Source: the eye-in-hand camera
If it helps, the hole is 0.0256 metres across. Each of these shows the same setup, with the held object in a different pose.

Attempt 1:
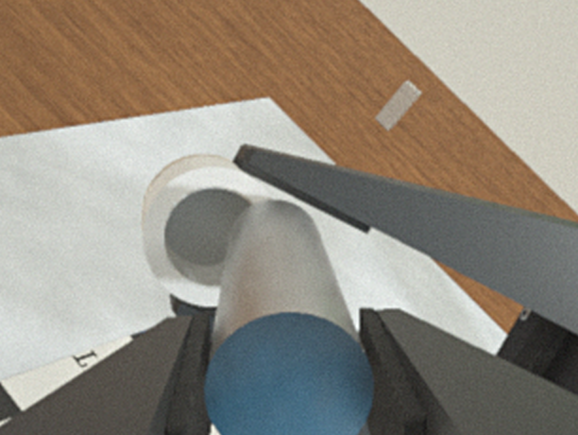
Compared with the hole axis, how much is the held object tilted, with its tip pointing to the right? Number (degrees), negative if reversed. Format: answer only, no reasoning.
9
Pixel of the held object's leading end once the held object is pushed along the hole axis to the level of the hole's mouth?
[273, 243]

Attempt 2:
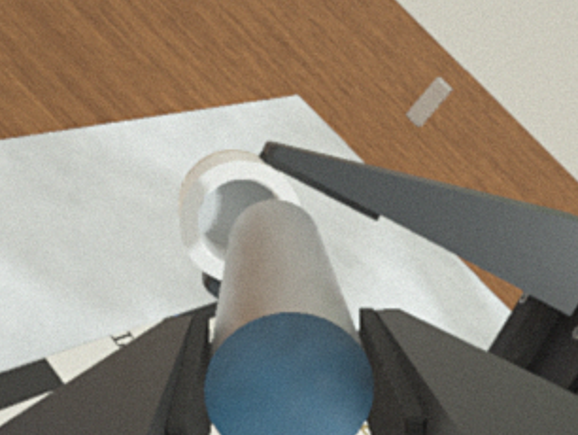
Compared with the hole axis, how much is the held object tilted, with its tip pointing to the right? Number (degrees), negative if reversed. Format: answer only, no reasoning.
7
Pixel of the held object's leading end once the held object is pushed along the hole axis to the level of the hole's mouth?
[261, 222]

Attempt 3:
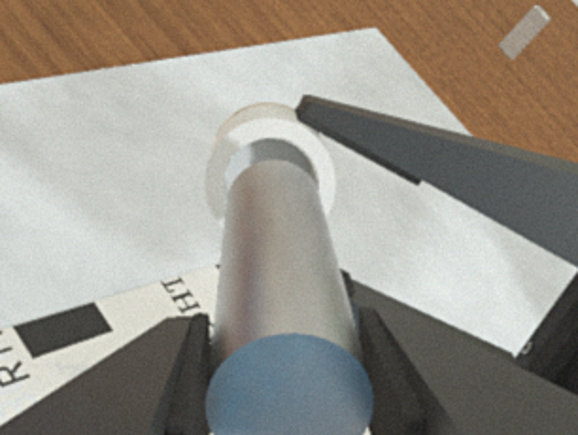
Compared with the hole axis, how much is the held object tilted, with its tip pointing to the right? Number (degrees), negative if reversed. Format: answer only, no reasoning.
0
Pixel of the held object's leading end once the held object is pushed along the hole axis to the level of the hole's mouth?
[272, 187]

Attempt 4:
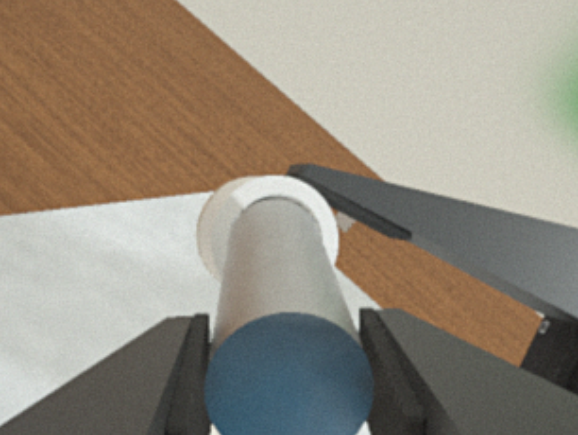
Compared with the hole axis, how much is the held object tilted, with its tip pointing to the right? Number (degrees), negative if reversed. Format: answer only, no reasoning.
13
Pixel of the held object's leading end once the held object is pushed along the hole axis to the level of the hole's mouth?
[263, 242]

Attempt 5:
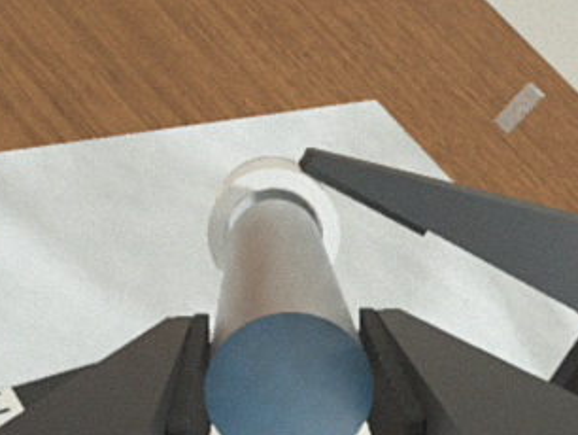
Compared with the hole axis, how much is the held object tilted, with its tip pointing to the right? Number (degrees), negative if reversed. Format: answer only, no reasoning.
0
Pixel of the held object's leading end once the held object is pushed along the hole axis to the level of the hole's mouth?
[273, 236]

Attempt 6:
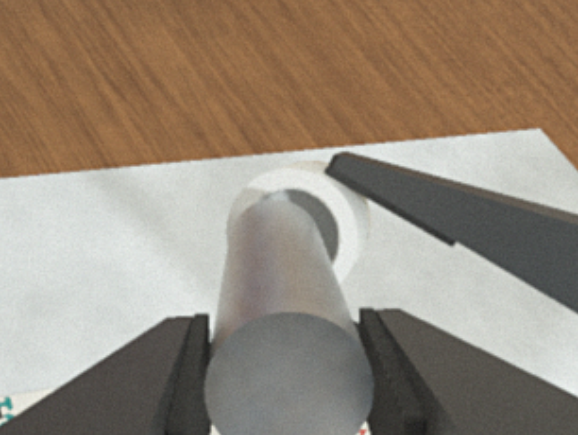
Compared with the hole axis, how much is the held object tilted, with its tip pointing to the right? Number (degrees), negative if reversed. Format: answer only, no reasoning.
-15
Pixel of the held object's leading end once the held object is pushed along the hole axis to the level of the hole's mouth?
[282, 240]

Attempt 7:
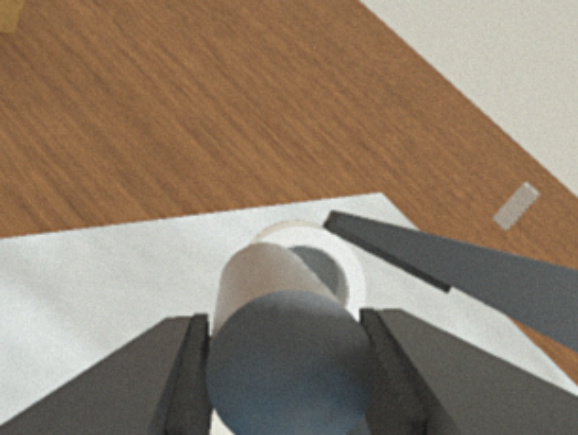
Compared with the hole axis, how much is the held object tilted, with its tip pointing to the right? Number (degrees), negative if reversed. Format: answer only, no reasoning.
-2
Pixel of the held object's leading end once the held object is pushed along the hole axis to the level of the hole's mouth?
[264, 283]

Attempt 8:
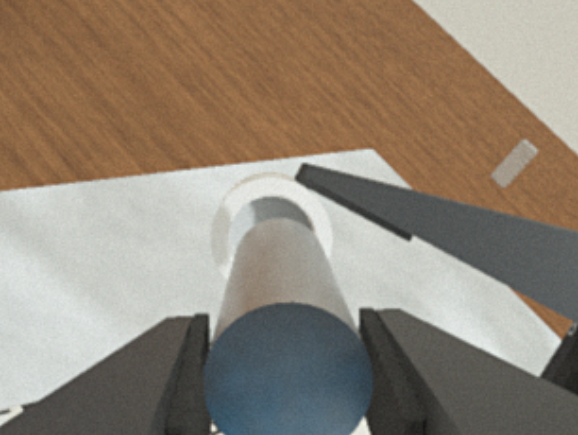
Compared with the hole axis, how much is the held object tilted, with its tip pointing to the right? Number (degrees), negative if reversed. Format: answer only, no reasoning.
1
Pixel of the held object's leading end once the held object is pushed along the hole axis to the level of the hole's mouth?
[277, 247]
